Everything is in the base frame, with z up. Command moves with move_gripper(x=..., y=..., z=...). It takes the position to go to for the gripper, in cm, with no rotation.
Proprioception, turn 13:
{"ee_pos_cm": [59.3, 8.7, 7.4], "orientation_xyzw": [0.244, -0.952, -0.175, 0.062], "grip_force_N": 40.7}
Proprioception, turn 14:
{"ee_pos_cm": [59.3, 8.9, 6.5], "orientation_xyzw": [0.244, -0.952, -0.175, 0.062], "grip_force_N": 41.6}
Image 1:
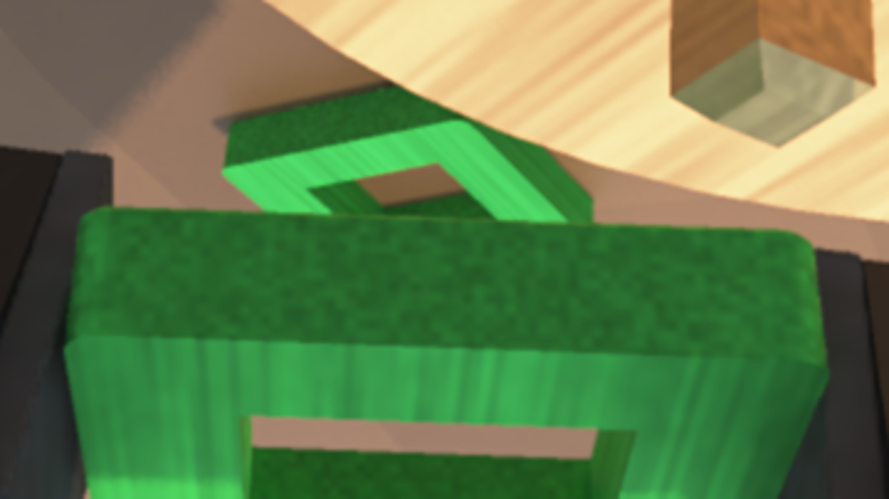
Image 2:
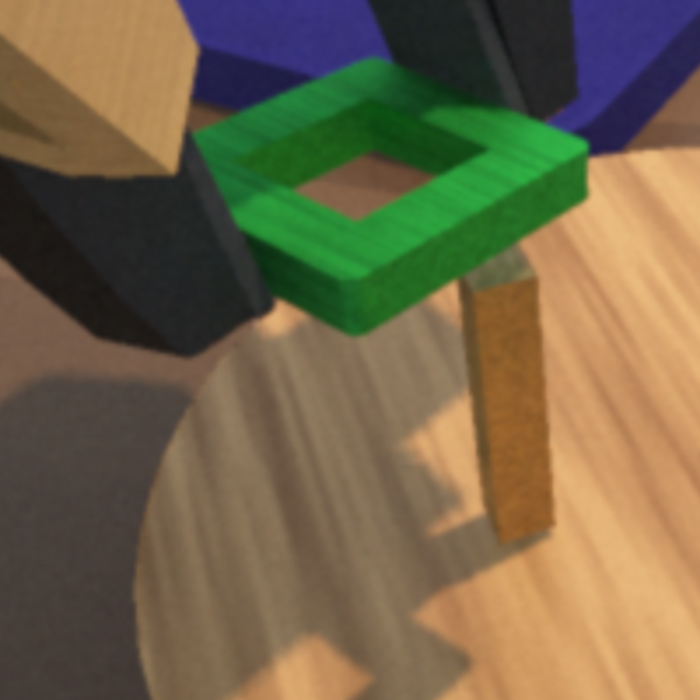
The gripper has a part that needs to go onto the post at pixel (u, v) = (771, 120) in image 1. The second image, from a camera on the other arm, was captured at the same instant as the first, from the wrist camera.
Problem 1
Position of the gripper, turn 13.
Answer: [59.3, 8.7, 7.4]
